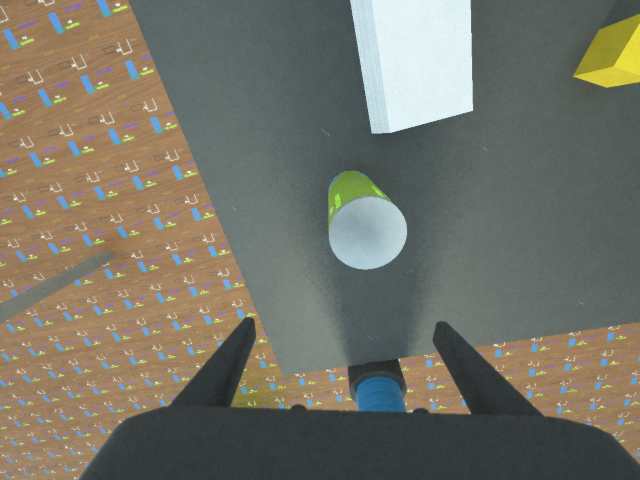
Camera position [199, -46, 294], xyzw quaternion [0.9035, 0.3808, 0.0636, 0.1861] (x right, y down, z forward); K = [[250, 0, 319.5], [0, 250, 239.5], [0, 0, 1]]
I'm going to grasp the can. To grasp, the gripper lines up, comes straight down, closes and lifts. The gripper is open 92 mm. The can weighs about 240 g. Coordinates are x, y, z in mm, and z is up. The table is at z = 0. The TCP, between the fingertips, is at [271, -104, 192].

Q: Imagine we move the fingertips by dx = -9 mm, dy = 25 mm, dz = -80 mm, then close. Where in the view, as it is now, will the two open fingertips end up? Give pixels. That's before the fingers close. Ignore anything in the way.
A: [294, 231] and [414, 232]

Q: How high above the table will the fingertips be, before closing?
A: 113 mm

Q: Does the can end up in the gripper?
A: Yes.

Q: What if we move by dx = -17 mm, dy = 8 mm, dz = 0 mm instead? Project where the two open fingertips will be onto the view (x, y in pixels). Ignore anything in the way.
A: [239, 298] and [428, 302]

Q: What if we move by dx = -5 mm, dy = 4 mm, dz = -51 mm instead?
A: [273, 268] and [405, 270]

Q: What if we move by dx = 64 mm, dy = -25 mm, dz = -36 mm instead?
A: [312, 360] and [437, 363]
